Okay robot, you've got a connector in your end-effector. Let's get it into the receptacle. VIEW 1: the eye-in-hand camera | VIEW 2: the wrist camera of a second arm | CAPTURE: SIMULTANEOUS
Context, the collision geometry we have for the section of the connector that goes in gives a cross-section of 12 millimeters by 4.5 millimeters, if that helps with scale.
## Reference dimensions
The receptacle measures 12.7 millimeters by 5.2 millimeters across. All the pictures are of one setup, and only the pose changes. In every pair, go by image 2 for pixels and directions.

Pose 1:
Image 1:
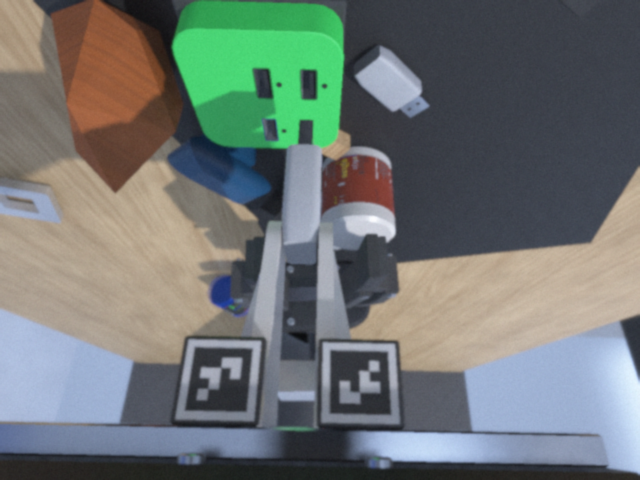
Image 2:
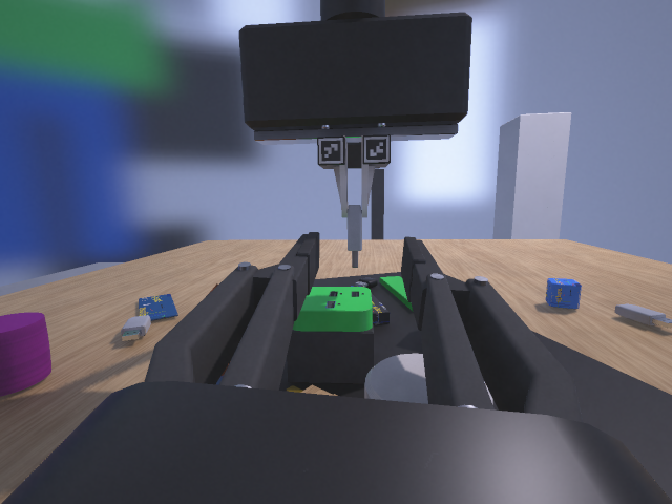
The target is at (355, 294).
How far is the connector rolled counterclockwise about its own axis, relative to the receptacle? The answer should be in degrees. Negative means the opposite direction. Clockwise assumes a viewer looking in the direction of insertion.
0
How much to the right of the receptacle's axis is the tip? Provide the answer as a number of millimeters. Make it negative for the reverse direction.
0
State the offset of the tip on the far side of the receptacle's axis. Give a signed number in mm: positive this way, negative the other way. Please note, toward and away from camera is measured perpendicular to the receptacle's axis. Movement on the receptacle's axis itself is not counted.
0
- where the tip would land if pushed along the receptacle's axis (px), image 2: (355, 294)

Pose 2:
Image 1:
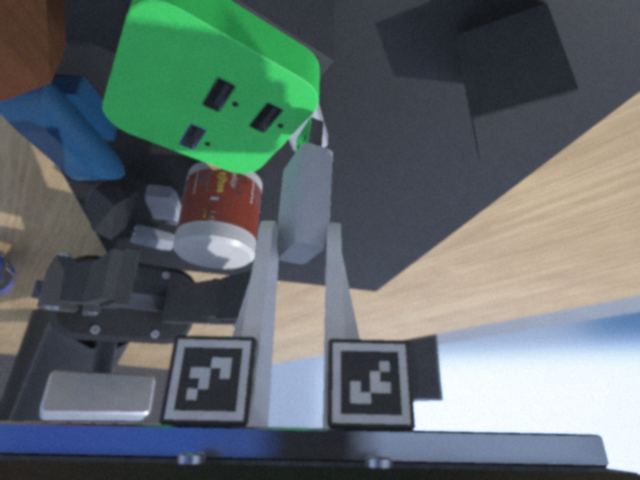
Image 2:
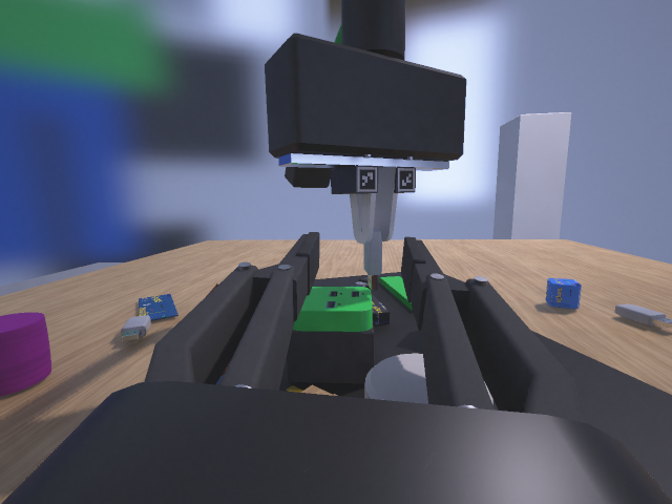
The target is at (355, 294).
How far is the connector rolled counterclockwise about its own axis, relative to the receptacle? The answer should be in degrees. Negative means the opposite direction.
11
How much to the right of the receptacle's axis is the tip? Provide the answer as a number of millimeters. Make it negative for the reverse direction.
12
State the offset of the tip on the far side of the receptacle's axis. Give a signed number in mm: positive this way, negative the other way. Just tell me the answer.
7
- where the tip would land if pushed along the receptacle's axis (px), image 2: (372, 291)

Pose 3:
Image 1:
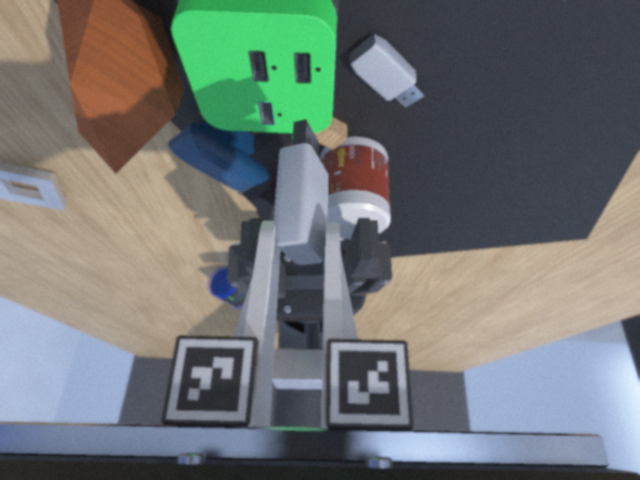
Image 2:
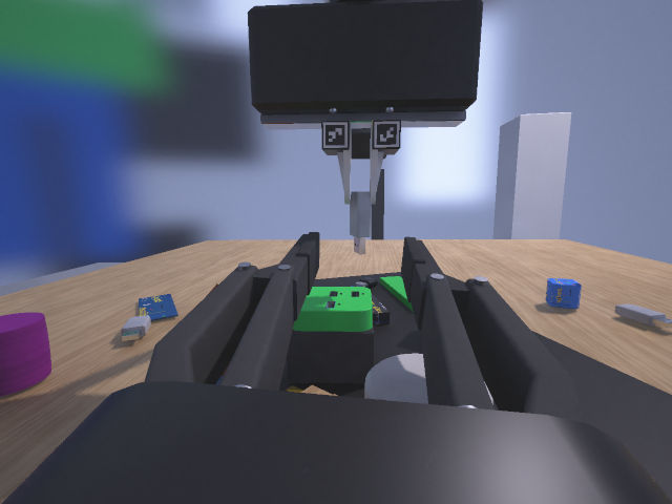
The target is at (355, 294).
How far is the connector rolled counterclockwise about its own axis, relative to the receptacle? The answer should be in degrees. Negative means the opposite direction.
20
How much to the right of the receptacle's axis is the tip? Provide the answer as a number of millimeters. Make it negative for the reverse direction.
3
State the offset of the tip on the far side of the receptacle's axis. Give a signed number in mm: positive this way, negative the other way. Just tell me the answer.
1
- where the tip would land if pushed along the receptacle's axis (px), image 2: (359, 293)
